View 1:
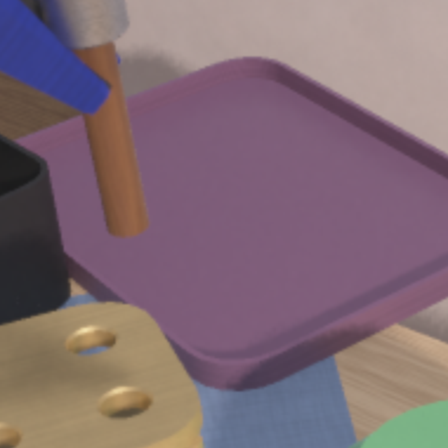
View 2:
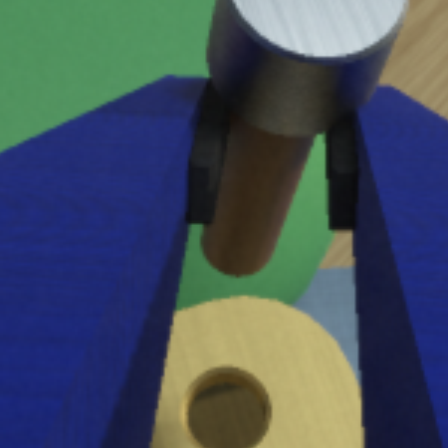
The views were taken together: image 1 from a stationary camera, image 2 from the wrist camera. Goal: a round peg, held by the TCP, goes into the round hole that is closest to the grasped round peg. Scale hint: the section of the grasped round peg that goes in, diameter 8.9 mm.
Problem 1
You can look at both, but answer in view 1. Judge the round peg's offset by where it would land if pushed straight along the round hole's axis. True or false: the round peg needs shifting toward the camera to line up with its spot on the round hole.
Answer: False
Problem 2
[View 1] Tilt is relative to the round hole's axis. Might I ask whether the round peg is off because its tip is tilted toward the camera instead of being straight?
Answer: No
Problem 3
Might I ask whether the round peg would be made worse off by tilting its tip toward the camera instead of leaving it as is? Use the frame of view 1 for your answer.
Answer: No
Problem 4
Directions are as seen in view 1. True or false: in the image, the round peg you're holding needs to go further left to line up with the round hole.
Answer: True
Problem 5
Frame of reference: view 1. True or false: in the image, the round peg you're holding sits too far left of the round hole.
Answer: False
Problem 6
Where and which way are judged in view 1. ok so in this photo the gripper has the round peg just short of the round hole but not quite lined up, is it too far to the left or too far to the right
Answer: too far to the right
